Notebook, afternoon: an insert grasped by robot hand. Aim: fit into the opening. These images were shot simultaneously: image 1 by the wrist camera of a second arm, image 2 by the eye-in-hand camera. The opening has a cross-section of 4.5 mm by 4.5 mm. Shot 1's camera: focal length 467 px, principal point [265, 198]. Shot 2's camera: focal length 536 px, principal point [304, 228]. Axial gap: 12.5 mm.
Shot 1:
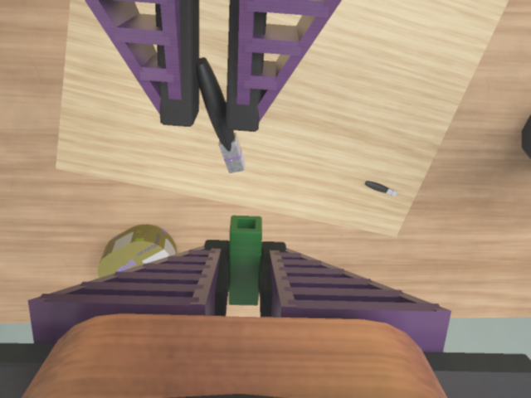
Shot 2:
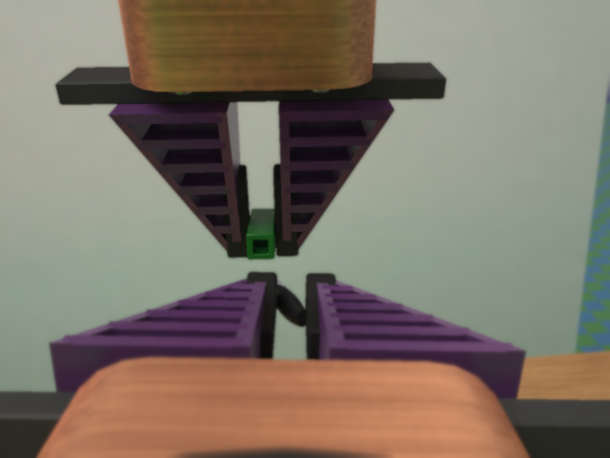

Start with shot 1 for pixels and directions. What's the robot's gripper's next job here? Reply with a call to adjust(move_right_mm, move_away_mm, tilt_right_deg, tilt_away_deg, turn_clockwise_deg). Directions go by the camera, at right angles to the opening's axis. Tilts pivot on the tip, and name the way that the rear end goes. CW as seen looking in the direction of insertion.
adjust(2.6, -6.3, 17, 10, -2)

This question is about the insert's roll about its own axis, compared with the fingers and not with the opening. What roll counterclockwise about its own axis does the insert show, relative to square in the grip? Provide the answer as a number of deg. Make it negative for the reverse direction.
2
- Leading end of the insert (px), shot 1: [237, 167]
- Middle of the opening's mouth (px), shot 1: [246, 223]
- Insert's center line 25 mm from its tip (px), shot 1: [206, 77]
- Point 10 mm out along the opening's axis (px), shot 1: [247, 188]
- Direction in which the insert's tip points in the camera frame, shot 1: [0.23, 0.75, 0.62]
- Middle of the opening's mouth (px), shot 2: [260, 247]
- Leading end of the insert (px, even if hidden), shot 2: [269, 285]
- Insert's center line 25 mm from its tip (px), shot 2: [297, 313]
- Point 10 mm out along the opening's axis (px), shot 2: [259, 261]
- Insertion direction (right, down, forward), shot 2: [-0.04, -0.35, 0.94]
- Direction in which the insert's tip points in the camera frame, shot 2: [-0.32, -0.16, 0.93]
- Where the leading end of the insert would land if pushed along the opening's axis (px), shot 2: [270, 266]
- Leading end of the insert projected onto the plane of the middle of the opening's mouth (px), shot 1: [236, 210]
